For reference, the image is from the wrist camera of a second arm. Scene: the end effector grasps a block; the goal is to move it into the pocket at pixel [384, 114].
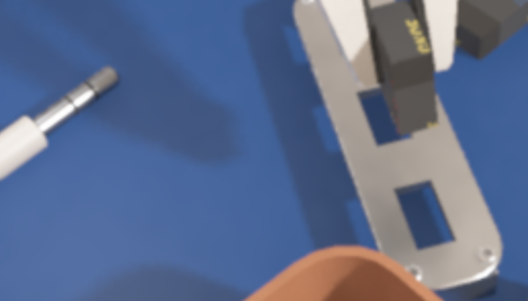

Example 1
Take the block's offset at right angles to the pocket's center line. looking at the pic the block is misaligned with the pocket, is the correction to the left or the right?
to the left
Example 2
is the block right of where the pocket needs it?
yes
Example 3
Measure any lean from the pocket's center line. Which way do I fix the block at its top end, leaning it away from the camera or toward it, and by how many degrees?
Toward the camera, 3°
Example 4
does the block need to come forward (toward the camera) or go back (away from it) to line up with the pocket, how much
back, 20.2 mm
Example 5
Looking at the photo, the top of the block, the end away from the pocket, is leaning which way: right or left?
left
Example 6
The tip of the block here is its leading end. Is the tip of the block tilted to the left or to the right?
The tip is tilted to the right.
